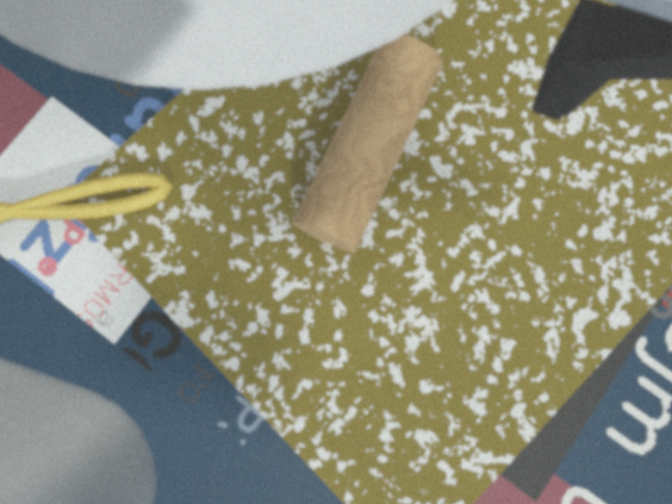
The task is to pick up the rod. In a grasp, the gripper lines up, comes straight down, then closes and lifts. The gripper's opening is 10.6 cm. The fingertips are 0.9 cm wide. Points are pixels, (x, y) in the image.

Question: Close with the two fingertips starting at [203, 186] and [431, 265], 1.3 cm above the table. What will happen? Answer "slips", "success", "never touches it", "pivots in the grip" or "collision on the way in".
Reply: success
